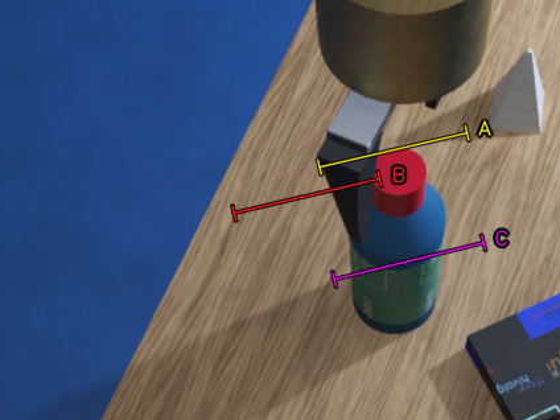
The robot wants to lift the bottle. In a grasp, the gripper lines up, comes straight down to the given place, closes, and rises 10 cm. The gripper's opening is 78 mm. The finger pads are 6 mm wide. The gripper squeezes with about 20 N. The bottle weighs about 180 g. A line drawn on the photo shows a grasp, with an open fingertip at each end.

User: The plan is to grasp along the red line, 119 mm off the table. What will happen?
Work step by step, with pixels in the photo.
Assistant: Open fingertips: [234, 213] and [379, 178]
Way in: a finger hits the bottle at [391, 151].
Answer: A finger hits the bottle on the way in.
